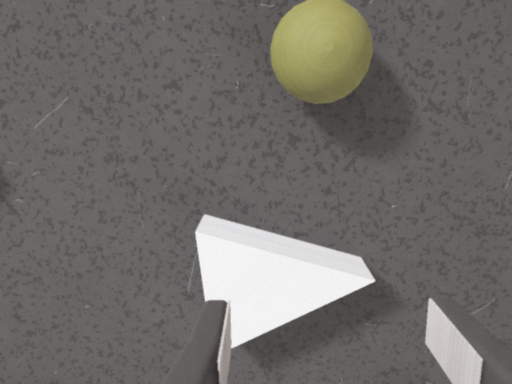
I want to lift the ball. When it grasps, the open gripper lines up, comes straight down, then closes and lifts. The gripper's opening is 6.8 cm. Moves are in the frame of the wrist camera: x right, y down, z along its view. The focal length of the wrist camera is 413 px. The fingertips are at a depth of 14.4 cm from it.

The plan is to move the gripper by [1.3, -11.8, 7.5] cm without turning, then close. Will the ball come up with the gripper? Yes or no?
Yes

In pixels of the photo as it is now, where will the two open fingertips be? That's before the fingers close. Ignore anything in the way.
[263, 55] and [392, 53]

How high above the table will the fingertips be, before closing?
2.2 cm

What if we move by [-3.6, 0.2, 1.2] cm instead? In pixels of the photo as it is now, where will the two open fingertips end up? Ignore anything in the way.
[138, 316] and [317, 315]

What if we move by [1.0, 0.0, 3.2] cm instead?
[259, 298] and [420, 297]
